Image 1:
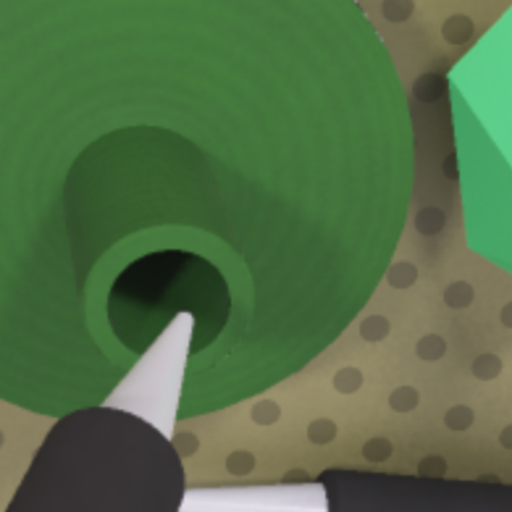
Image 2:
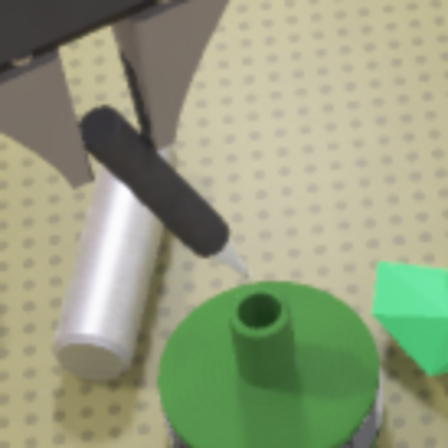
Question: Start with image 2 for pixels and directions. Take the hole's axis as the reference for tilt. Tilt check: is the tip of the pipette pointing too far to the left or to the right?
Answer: right
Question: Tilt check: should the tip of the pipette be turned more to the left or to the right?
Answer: left
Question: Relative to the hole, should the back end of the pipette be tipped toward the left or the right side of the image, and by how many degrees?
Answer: Toward the right side, 19 degrees
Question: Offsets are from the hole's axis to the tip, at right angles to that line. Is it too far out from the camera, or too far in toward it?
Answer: Too far out from the camera, 4.3 mm.
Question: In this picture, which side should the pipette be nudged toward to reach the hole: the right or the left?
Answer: It should be nudged toward the right.
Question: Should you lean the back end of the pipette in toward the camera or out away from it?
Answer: away
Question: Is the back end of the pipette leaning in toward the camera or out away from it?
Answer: toward
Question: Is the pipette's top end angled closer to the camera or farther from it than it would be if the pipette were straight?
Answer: It's angled closer to the camera.
